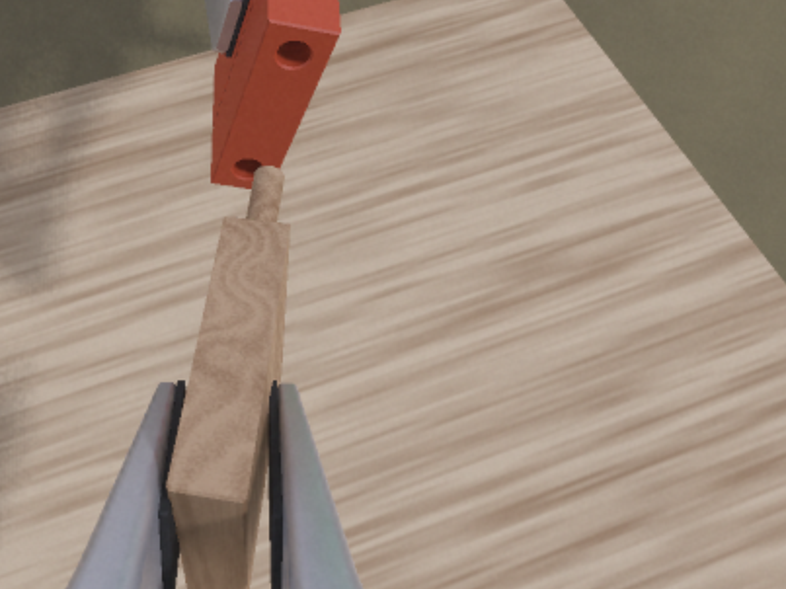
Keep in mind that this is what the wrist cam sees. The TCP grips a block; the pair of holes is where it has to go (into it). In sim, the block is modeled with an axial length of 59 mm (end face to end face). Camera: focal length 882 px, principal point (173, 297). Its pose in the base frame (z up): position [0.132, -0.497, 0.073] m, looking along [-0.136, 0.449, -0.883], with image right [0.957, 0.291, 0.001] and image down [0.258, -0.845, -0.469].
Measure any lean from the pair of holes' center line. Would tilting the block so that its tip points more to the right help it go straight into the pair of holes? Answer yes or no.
no

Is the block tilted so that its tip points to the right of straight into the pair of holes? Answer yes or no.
yes

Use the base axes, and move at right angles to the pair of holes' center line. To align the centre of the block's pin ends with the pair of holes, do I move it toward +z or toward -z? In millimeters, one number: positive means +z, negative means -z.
+0.7

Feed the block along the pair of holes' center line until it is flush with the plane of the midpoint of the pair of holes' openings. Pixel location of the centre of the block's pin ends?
(267, 119)

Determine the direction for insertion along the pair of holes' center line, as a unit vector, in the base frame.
[-0.24, 0.97, -0.07]

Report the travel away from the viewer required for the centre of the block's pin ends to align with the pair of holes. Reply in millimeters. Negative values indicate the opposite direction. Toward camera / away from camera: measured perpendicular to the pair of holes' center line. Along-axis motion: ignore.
-0.7

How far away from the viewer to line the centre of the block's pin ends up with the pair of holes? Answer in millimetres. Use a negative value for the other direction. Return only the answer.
-0.7

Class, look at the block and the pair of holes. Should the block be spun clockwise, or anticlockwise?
clockwise

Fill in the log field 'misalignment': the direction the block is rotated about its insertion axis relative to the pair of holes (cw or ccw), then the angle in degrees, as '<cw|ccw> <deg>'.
ccw 15

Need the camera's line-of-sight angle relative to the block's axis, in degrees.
52°

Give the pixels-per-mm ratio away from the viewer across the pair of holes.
3.6

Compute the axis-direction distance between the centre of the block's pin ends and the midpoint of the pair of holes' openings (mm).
27.9 mm

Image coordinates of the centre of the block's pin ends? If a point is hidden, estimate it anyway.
(268, 234)

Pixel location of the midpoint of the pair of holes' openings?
(268, 117)

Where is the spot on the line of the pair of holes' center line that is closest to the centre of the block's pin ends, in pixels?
(270, 232)

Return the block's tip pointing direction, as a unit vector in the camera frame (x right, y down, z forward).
[0.20, -0.82, 0.54]

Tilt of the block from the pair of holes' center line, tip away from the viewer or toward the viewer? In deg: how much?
away, 2°

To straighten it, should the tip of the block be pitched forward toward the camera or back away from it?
The tip should be pitched forward toward the camera.

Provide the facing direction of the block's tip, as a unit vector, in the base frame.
[-0.10, 0.99, -0.10]

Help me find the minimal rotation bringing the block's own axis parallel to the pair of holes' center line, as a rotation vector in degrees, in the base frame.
[1, 1, 8]

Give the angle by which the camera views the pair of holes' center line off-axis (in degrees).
46°

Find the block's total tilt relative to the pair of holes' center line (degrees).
9°
